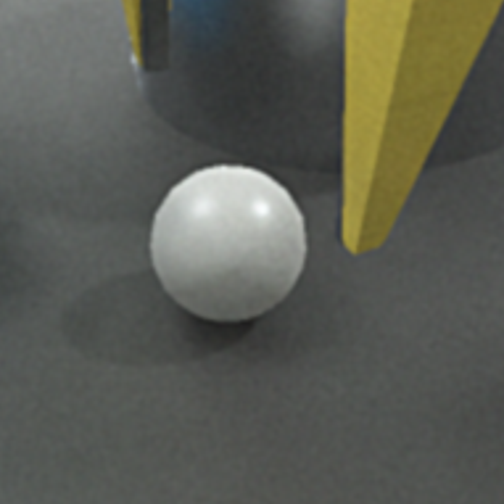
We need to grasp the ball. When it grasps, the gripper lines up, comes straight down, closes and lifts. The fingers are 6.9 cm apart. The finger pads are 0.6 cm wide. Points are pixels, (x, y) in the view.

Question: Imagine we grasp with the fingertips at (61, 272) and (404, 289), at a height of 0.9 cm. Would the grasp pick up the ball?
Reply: Yes.
